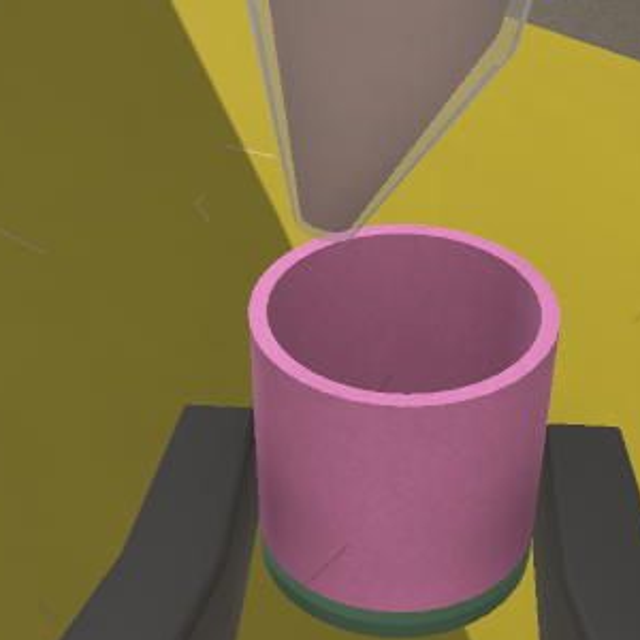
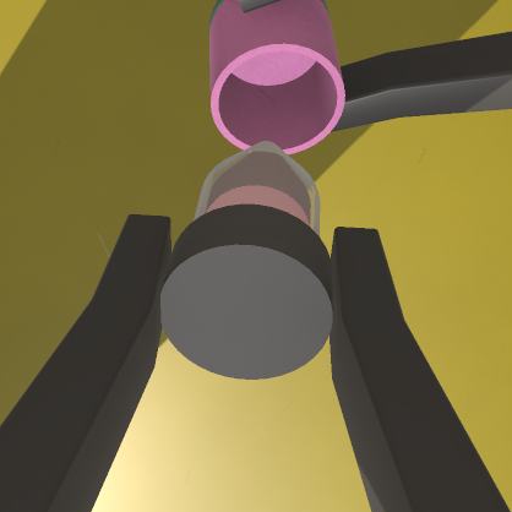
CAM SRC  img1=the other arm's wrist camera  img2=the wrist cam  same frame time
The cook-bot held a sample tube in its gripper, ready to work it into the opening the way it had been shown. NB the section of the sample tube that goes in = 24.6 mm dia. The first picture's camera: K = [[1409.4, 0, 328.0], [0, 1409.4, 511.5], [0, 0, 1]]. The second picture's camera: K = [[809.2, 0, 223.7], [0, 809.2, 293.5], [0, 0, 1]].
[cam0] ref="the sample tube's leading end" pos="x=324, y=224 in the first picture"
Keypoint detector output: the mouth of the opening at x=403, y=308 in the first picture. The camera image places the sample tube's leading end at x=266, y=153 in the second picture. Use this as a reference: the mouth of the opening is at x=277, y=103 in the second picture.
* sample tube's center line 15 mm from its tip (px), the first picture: x=361, y=80
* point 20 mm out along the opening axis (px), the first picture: x=410, y=115
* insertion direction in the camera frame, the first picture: [0.01, 0.73, 0.69]
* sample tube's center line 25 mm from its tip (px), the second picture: x=258, y=212
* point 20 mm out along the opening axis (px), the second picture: x=284, y=162
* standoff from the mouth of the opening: 5 mm
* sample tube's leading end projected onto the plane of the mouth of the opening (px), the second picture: x=265, y=139
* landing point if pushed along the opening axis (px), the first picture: x=325, y=268

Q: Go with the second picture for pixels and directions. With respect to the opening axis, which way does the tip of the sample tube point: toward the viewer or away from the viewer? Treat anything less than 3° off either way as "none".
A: away

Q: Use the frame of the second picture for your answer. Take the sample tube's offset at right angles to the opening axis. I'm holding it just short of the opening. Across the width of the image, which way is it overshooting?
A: To the left.

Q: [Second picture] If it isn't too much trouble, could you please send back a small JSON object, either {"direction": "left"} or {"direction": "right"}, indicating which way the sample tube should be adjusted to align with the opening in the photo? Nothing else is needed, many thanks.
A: {"direction": "right"}

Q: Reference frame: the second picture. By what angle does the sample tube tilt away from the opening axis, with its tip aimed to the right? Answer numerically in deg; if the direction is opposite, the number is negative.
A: 6

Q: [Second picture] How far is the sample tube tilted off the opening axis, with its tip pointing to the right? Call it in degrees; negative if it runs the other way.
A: 6

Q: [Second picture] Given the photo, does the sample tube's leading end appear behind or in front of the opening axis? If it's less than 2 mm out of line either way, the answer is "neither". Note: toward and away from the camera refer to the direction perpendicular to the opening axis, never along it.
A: behind

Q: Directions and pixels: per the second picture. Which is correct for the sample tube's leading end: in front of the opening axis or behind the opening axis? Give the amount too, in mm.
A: 9 mm behind

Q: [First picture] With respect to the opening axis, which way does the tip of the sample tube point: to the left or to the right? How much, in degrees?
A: 13° left

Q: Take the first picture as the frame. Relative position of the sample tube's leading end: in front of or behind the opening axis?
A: behind
